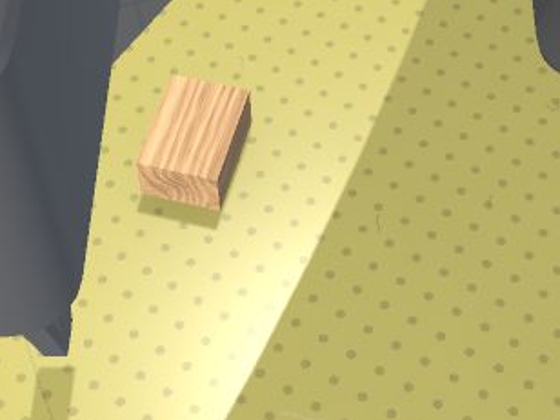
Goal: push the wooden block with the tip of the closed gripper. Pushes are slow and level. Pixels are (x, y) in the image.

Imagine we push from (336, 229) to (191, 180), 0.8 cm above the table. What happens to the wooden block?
It slides, and turns clockwise by about 25° (seen from above).
